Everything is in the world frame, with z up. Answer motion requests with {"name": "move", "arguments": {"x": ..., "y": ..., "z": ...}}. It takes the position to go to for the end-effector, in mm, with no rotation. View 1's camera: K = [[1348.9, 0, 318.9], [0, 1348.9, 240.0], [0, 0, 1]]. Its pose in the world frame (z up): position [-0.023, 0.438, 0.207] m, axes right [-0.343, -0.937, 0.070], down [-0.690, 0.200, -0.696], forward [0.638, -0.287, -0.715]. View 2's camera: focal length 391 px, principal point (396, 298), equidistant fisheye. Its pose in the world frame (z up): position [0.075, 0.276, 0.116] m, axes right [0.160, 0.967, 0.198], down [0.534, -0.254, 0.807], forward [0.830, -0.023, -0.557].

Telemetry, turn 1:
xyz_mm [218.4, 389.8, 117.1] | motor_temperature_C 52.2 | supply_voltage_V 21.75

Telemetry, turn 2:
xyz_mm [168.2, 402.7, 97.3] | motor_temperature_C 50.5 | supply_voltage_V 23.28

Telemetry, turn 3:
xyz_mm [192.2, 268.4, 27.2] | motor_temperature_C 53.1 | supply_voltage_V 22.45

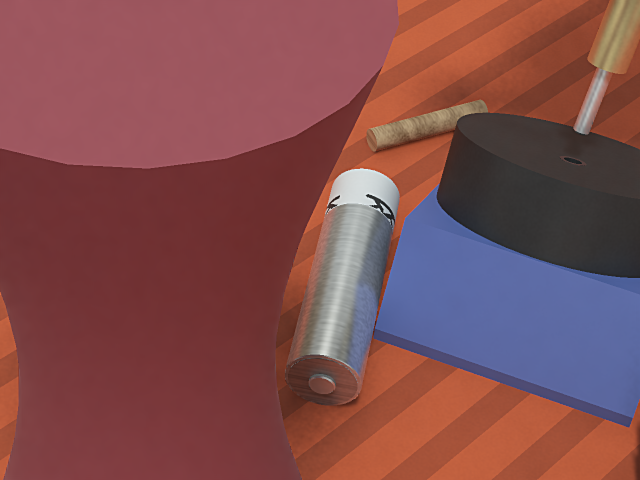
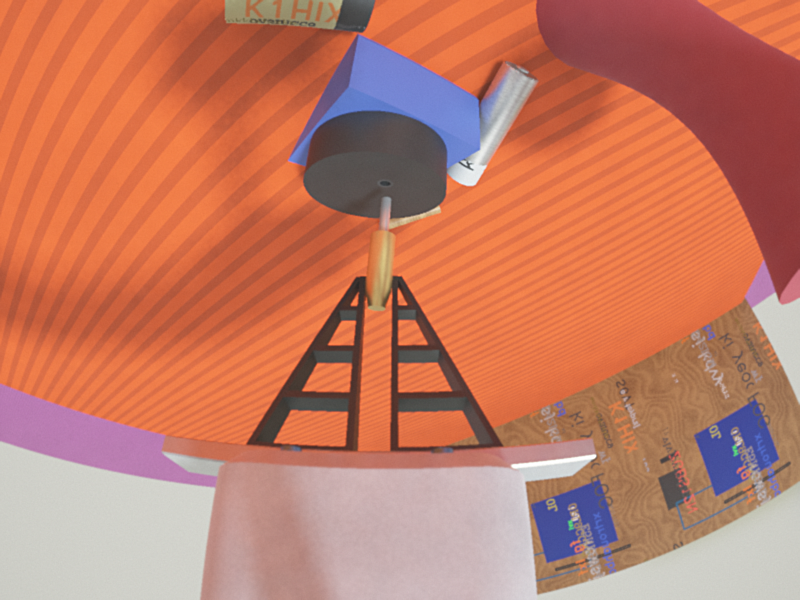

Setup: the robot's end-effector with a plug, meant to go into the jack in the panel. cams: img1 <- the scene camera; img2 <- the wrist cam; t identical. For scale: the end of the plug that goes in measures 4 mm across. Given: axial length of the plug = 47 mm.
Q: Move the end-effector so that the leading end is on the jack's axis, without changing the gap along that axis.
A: {"name": "move", "arguments": {"x": 193.1, "y": 267.2, "z": 26.4}}
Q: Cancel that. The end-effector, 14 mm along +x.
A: {"name": "move", "arguments": {"x": 206.2, "y": 268.4, "z": 27.2}}
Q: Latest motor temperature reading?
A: 53.1 C
